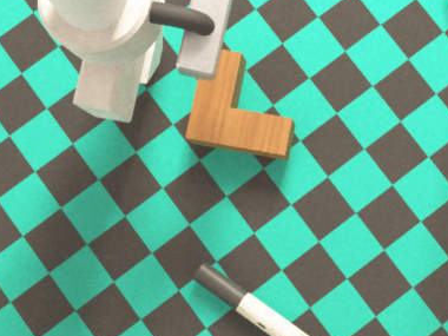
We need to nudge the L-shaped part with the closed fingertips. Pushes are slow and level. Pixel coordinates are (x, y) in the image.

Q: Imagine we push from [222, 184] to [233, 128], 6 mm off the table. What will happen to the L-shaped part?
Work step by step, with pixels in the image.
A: In the image, it goes mostly up.
The center of mass is at [234, 112].
The push's line passes through the center of mass.
Pushing up, through the center of mass, slides it with almost no turn.
Answer: It slides along with almost no turn.
